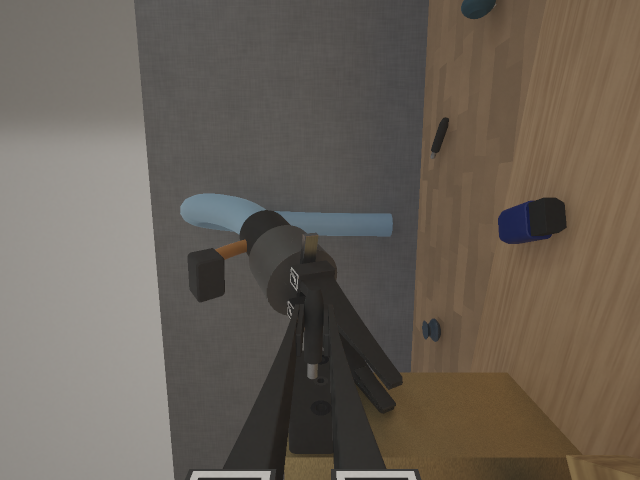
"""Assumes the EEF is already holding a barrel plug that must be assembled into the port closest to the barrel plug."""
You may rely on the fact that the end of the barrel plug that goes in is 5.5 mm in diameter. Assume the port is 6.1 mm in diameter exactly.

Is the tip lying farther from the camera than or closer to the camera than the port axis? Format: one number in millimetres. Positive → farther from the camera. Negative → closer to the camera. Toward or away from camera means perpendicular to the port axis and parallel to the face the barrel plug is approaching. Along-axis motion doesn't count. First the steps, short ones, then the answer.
Tip at (312, 377), port at (321, 407)
Gap along the axis ≈ 16.8 mm
Pushed straight in, it lands at (312, 404)
Its miss has a component of 3.7 px farther from the camera
Scale that way ≈ 1.29 px/mm
Offset = 3.7 / 1.29 = 2.9 mm
So: +2.9

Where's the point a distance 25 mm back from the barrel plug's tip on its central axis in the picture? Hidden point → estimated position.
(313, 335)

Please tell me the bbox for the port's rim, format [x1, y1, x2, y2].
[315, 403, 326, 411]

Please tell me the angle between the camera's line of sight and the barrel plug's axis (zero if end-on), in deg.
55

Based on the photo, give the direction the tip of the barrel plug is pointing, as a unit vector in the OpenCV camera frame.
[-0.02, 0.98, 0.22]
